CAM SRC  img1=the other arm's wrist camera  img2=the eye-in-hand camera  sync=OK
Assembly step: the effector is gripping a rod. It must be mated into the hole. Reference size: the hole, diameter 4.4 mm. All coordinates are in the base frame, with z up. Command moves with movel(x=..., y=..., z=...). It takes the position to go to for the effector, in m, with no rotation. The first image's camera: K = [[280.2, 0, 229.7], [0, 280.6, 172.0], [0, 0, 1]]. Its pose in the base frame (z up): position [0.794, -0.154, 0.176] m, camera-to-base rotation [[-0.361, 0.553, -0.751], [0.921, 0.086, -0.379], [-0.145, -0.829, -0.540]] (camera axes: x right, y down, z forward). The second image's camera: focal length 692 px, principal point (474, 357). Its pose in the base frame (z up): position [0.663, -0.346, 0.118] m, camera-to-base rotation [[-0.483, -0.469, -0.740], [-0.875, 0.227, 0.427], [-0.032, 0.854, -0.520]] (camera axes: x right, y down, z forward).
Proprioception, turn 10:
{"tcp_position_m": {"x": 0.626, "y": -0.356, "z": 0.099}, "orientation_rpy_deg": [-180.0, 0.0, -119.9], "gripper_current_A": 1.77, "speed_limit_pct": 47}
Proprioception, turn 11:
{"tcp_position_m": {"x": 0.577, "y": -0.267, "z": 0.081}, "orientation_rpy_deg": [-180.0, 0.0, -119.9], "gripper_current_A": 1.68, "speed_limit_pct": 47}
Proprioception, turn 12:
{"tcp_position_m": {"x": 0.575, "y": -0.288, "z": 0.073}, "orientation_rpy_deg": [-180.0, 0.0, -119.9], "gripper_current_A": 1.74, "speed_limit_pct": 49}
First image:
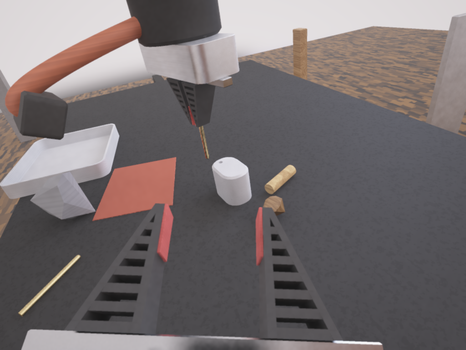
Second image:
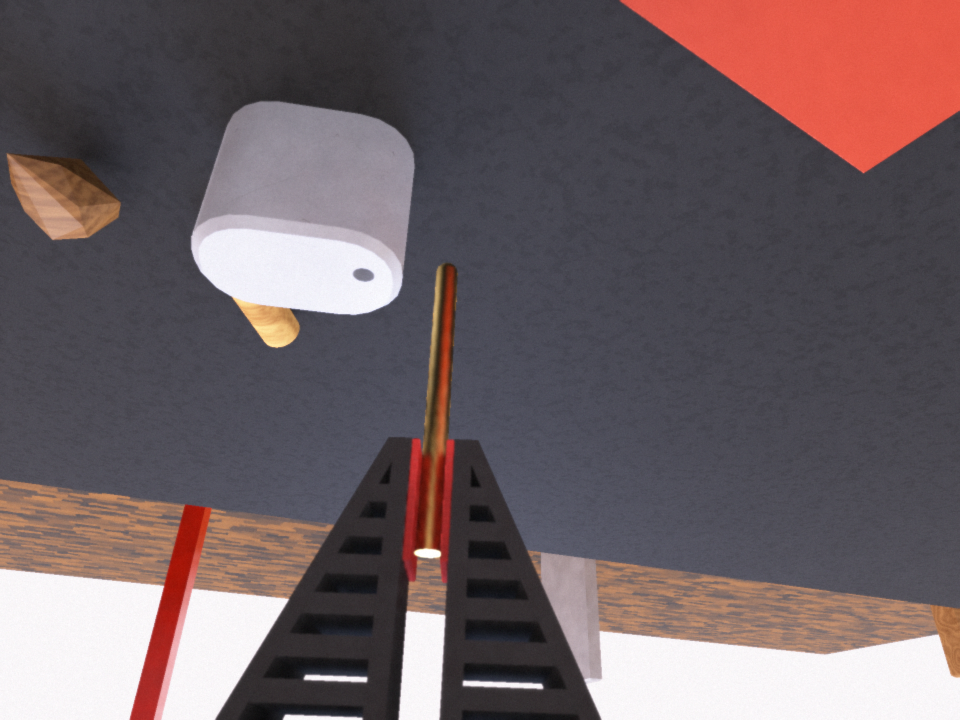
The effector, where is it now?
{"x": 0.575, "y": -0.288, "z": 0.073}
